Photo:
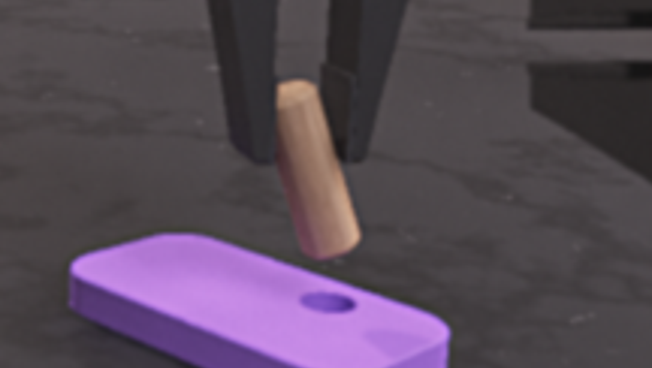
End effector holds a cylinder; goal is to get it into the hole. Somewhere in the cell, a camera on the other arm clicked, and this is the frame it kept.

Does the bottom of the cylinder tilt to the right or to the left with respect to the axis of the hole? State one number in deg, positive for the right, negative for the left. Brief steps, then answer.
Bottom at (331, 246)
30 mm back along its center line: (292, 115)
If it were straight, that would be at (342, 105)
The difference has a component of 49.2 px to the left
At about 4.97 px/mm, that's 49.2 / 4.97 = 9.9 mm
Its upper end leans asin(9.9 / 30) = 19° that way, so its bottom points to the right
Answer: 19
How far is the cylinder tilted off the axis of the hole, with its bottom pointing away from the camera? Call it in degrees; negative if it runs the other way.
9
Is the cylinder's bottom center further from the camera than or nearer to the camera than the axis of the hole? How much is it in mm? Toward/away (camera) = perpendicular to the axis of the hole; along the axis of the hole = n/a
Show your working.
Bottom at (331, 246), hole at (328, 302)
Gap along the axis ≈ 12.6 mm
Pushed straight in, it lands at (327, 304)
Its miss has a component of 2.0 px nearer to the camera
Scale that way ≈ 1.71 px/mm
Offset = 2.0 / 1.71 = 1.2 mm
Answer: nearer, 1.2 mm
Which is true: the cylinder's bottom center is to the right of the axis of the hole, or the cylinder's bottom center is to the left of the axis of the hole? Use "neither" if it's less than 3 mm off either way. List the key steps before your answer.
Bottom at (331, 246), hole at (328, 302)
Gap along the axis ≈ 12.6 mm
Pushed straight in, it lands at (327, 304)
Its miss has a component of 0.4 px to the left
Scale that way ≈ 4.81 px/mm
Offset = 0.4 / 4.81 = 0.1 mm
Answer: neither
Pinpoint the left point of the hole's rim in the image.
(298, 299)
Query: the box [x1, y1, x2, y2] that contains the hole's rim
[298, 291, 358, 313]
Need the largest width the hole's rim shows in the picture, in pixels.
60 px
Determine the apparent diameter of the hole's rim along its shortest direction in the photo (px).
21 px
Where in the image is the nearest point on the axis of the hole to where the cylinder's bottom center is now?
(332, 244)
